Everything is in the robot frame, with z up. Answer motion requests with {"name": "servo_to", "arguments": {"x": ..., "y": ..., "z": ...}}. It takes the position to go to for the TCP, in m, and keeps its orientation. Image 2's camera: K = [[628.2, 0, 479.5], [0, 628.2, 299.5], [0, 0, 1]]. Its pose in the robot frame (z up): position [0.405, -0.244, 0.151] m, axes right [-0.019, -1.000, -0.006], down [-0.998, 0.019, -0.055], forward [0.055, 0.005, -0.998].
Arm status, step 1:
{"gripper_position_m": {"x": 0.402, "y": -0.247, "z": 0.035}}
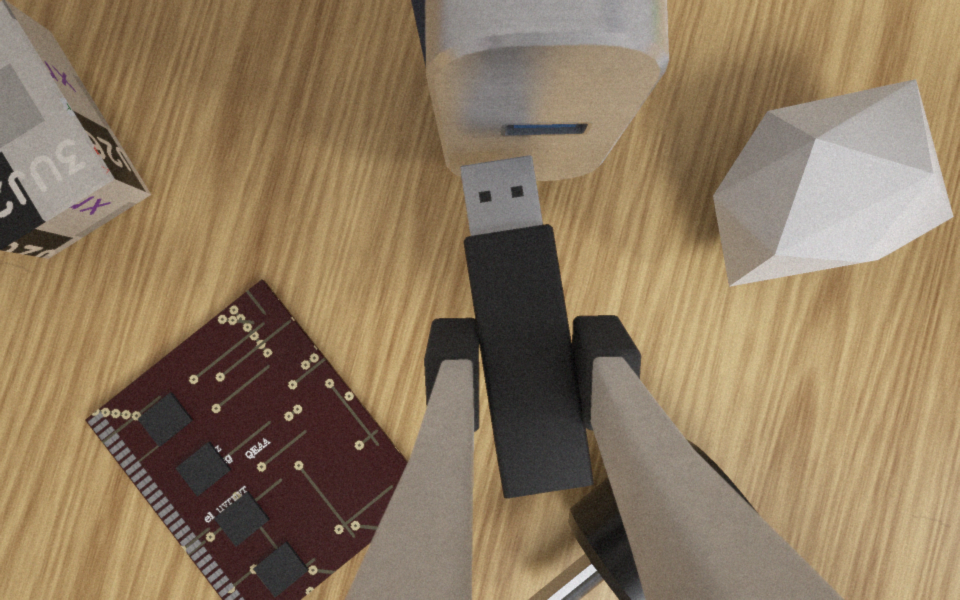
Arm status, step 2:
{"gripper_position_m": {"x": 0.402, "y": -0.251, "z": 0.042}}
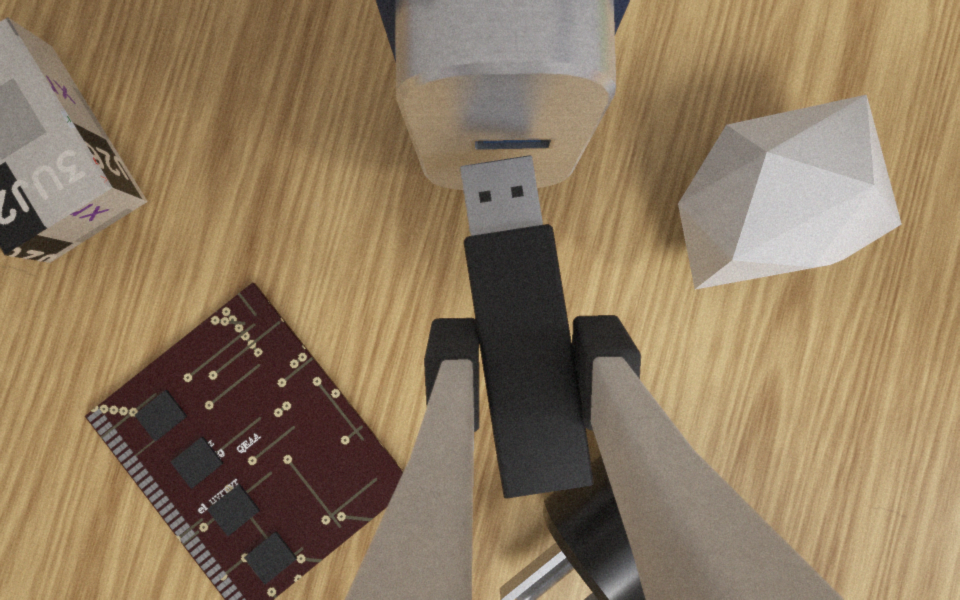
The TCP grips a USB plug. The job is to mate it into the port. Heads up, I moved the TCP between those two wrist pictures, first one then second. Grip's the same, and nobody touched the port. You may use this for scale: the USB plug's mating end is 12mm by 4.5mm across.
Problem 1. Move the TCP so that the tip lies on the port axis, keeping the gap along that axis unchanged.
{"name": "servo_to", "arguments": {"x": 0.402, "y": -0.254, "z": 0.043}}
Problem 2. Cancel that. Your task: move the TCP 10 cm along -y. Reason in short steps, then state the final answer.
Now at {"x": 0.402, "y": -0.251, "z": 0.042}
Move by {"x": 0.000, "y": -0.100, "z": 0.000}
x: 0.402 + 0.000 = 0.402
y: -0.251 - 0.100 = -0.351
z: 0.042 + 0.000 = 0.042
Answer: {"name": "servo_to", "arguments": {"x": 0.402, "y": -0.351, "z": 0.042}}
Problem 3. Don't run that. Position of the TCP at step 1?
{"x": 0.402, "y": -0.247, "z": 0.035}
